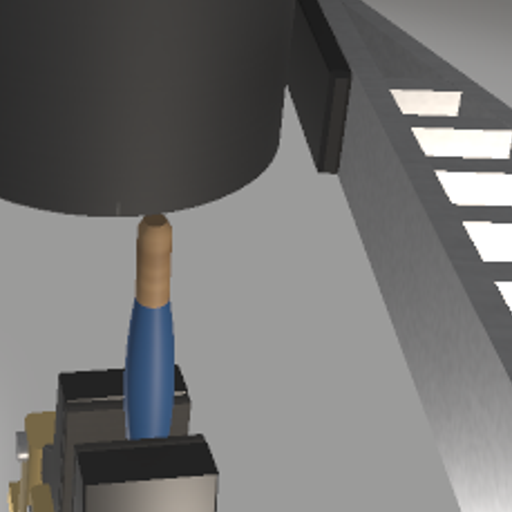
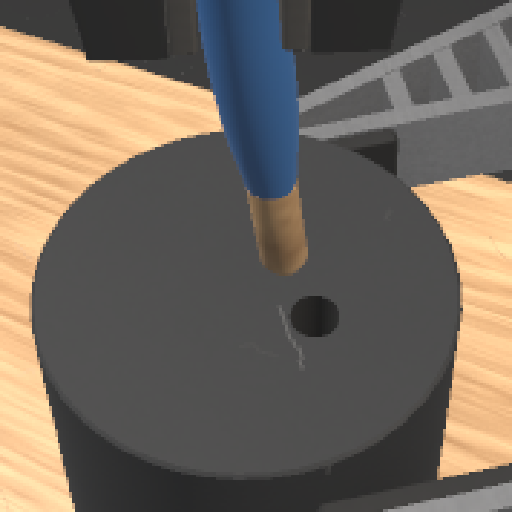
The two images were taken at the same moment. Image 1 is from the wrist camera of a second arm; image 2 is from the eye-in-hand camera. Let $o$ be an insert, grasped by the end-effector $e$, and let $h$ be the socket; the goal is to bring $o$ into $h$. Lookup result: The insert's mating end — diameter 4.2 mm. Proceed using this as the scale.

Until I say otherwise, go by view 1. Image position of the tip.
(155, 219)

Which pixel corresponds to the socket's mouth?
(143, 144)

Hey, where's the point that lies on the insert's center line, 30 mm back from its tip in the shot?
(148, 401)

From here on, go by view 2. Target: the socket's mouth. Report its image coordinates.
(314, 316)

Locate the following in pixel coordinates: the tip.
(285, 263)

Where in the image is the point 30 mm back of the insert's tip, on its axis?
(244, 25)

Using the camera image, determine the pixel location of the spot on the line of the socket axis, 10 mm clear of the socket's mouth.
(315, 251)

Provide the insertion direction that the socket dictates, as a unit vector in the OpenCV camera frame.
[0.04, 0.69, 0.72]

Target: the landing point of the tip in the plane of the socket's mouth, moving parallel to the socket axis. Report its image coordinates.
(285, 340)

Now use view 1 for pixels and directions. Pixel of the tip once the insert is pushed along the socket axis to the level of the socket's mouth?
(161, 131)

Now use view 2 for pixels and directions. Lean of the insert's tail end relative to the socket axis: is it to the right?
no

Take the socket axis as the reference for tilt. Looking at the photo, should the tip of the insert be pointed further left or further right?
It should be pointed further left.

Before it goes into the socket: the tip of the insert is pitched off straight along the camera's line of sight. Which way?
Away from the lens

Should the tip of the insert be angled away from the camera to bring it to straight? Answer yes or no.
no

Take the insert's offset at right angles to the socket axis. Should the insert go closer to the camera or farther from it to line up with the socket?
Farther

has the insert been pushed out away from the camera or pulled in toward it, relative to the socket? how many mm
pulled in toward the camera, 2.9 mm

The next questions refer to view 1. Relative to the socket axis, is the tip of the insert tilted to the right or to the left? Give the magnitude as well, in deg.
left, 1.5°

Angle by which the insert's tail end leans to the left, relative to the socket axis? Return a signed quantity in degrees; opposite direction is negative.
-1.5
